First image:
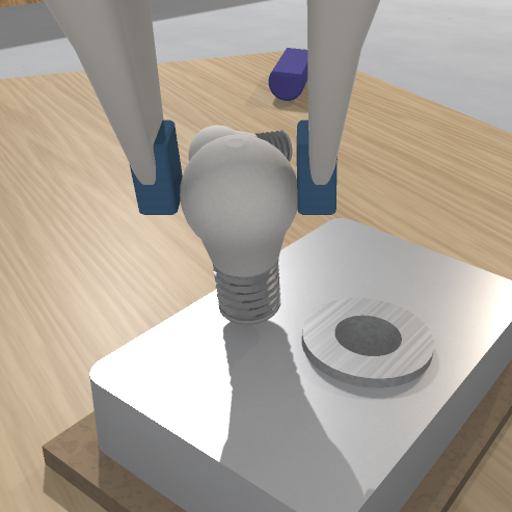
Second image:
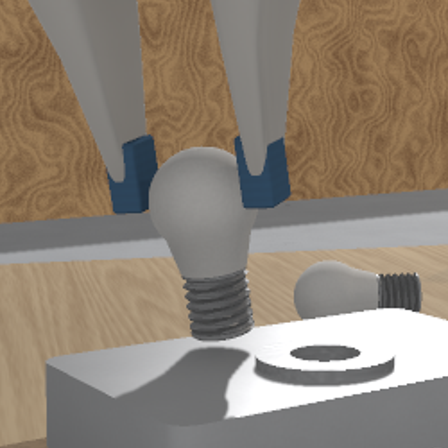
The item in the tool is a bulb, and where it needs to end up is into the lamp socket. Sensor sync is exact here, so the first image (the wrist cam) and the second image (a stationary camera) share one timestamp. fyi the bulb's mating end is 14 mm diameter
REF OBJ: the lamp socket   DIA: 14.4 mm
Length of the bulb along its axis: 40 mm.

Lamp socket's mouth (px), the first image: (368, 335)
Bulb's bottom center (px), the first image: (249, 304)
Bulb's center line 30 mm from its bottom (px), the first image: (239, 189)
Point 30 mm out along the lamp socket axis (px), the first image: (386, 208)
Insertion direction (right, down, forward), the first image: [-0.08, 0.85, 0.52]
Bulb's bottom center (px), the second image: (223, 330)
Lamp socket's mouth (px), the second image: (325, 352)
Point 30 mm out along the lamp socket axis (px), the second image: (326, 205)
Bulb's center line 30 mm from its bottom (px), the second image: (203, 194)
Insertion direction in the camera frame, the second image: [-0.01, 1.00, 0.09]
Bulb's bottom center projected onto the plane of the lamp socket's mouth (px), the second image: (223, 336)
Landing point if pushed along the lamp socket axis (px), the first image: (249, 309)
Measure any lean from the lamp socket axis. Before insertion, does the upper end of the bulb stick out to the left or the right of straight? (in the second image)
left
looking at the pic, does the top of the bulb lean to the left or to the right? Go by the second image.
left
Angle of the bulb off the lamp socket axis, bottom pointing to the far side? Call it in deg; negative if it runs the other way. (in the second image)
6
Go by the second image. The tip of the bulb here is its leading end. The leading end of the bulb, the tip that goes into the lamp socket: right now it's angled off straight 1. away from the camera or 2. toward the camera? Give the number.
1
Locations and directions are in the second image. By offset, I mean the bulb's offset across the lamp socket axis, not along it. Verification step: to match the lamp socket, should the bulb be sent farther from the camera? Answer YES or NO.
NO
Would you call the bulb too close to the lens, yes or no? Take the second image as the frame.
No
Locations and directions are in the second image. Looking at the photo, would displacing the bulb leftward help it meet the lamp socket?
No
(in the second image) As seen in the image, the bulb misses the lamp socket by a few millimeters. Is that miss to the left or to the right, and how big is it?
To the left, 21.1 mm
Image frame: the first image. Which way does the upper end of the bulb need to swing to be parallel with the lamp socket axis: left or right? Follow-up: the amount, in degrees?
Right, 4°
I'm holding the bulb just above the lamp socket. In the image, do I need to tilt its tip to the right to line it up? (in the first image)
No
